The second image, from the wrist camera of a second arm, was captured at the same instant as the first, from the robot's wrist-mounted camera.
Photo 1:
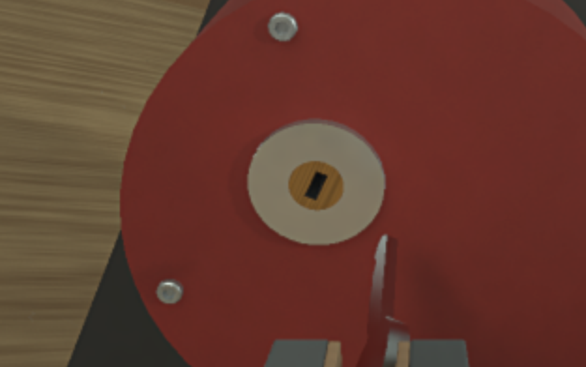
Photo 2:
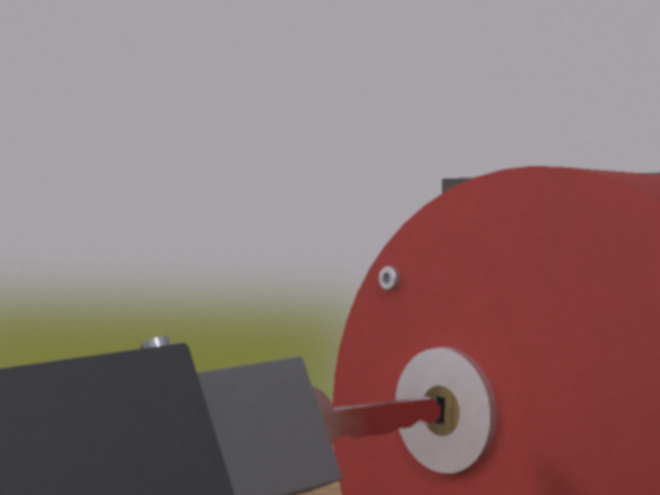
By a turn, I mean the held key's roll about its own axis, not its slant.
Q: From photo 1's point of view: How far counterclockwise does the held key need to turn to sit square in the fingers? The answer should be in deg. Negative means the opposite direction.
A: 26

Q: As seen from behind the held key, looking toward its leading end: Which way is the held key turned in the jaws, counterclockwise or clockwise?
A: Clockwise

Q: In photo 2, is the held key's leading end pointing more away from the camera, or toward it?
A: Away

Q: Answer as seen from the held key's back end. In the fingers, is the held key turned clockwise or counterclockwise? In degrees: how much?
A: Clockwise, 26°
